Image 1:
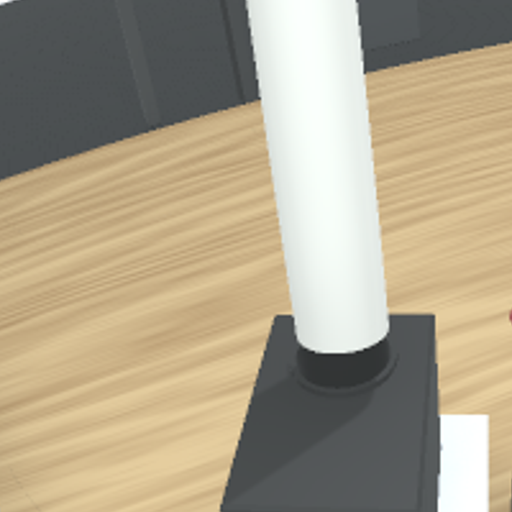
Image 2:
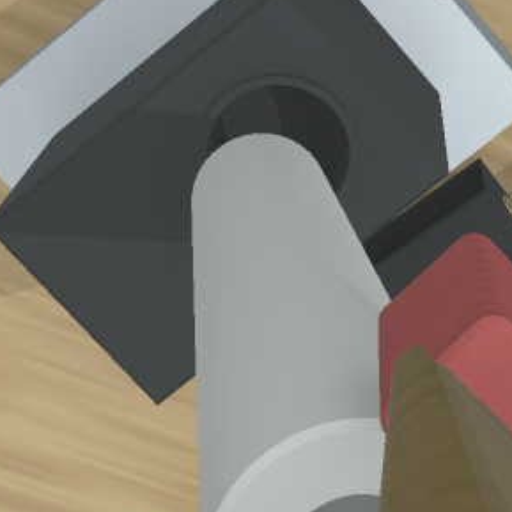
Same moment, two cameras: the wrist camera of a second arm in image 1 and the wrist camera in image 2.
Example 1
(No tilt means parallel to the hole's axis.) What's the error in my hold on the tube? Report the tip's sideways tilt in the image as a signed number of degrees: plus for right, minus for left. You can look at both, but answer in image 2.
-6°
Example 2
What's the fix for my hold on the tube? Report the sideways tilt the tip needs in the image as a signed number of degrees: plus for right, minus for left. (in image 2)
6°
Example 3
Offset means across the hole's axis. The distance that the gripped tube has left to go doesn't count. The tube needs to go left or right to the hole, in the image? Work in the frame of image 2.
Right
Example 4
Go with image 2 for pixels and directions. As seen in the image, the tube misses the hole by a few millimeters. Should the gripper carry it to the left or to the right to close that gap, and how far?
To the right, 1 mm
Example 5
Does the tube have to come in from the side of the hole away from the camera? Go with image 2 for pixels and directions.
Yes
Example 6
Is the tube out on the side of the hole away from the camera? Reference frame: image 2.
Yes
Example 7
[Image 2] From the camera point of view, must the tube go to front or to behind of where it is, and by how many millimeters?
To front, 4 mm
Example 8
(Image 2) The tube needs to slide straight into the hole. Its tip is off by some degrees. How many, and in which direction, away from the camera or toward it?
10 degrees, away from the camera.
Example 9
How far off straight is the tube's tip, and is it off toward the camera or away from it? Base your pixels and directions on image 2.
10°, away from the camera
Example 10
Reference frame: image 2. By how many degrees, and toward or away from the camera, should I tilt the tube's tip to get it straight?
10 degrees, toward the camera.
